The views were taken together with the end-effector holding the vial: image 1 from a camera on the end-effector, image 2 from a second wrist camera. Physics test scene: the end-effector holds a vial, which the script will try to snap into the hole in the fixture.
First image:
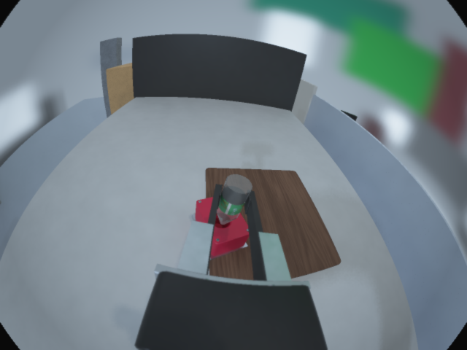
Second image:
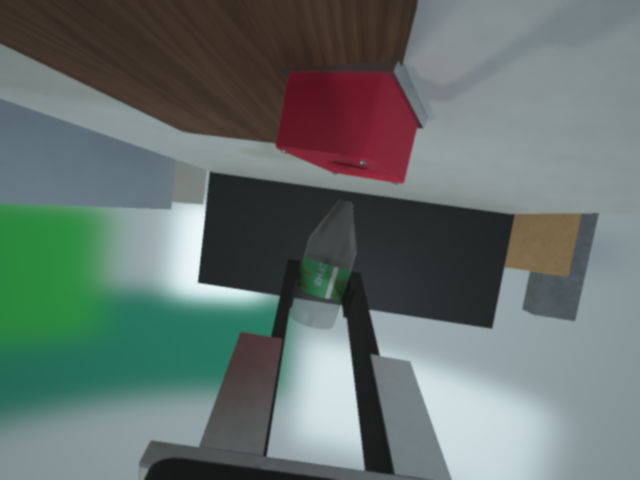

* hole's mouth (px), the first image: (221, 219)
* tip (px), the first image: (222, 222)
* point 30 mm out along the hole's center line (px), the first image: (224, 205)
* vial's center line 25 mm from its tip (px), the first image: (227, 210)
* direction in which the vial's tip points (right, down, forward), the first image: [-0.28, 0.75, 0.60]
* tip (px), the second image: (346, 201)
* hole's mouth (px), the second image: (350, 167)
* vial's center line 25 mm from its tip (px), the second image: (332, 245)
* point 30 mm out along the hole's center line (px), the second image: (339, 217)
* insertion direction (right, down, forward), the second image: [0.21, -0.97, -0.12]
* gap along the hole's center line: 20 mm
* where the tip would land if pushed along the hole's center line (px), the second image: (354, 163)
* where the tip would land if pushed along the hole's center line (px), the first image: (220, 230)
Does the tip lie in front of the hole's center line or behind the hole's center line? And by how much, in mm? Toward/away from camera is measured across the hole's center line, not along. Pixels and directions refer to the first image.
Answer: 19 mm in front
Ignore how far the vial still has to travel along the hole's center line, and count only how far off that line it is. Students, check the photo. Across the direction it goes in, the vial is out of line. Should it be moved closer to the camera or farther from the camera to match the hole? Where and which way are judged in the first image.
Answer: Farther
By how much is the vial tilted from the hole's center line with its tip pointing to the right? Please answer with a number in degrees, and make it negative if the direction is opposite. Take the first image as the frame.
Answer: -4
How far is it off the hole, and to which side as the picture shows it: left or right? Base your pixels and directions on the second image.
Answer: 2 mm to the right
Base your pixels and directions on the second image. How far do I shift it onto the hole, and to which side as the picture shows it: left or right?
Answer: 2 mm to the left
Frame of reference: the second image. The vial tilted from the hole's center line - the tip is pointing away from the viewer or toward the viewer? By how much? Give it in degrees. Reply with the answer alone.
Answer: 1° away
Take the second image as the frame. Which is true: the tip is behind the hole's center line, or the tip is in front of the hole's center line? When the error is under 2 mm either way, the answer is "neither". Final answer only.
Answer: in front
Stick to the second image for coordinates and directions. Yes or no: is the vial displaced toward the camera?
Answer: Yes
